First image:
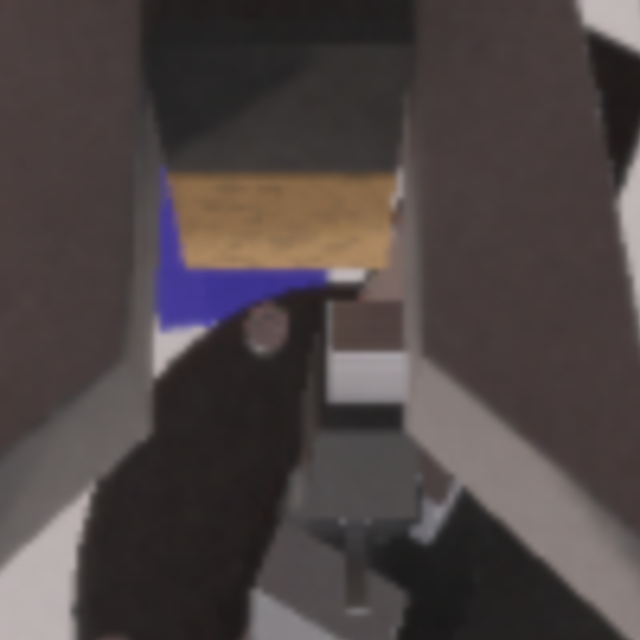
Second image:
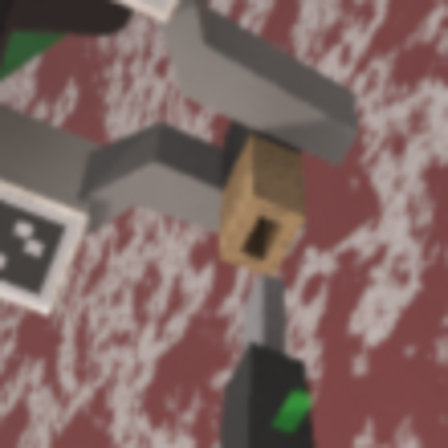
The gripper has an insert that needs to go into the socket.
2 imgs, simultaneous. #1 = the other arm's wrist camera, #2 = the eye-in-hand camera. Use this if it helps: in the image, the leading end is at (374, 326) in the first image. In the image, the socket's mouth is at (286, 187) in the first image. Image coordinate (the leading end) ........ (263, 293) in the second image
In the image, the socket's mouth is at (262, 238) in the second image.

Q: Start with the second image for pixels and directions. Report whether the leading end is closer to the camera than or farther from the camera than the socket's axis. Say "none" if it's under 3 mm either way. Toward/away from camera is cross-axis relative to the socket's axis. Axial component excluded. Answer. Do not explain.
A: closer

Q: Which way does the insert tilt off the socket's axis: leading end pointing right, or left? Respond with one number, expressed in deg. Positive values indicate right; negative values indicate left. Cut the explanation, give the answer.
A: 0

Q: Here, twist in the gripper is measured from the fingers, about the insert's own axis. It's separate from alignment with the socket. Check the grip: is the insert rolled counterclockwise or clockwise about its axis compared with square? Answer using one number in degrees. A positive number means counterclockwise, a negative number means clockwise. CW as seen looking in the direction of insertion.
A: -27
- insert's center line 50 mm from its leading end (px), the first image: (355, 478)
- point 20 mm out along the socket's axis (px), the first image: (290, 290)
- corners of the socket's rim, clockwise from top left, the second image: (259, 214), (285, 224), (264, 261), (239, 251)
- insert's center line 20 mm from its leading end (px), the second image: (264, 420)
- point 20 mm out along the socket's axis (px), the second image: (263, 341)
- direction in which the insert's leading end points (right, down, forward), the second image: [0.01, -0.73, 0.69]
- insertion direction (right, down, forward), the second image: [0.01, -0.73, 0.69]
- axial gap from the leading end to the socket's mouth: 19 mm
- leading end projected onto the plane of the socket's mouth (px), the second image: (262, 199)
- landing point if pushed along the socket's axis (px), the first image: (385, 235)
